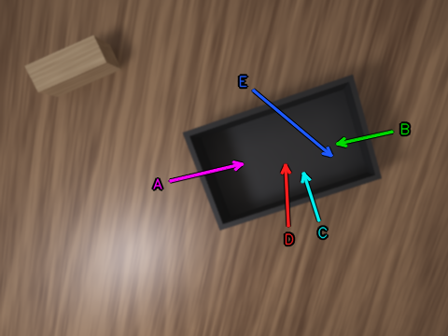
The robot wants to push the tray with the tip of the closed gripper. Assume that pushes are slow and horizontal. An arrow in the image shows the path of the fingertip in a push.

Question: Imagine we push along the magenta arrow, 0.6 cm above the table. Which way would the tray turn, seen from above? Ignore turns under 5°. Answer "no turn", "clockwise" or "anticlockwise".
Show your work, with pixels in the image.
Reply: The push goes from (170, 181) to (241, 164).
In the image, it goes mostly right.
The center of mass is at (284, 155).
The push's line passes through the center of mass.
Pushing right, through the center of mass, slides it with almost no turn.
Answer: no turn
